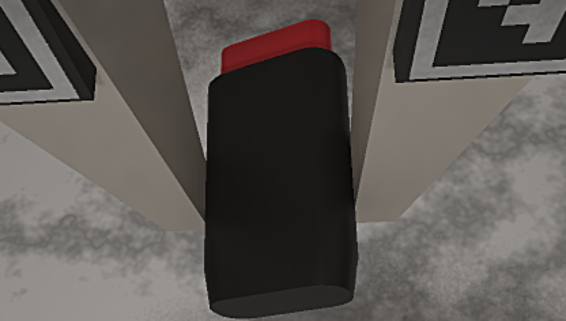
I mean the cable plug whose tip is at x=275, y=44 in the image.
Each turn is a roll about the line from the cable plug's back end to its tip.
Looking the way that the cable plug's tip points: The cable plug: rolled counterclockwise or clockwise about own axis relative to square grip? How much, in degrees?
20.0° counterclockwise
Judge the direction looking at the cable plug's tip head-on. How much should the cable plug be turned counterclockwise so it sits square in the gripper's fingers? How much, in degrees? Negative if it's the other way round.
20.0
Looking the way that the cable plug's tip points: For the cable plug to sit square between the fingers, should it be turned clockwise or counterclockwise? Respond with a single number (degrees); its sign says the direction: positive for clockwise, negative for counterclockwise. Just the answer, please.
20.0
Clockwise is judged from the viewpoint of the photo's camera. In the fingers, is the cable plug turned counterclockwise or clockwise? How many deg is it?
20.0° counterclockwise
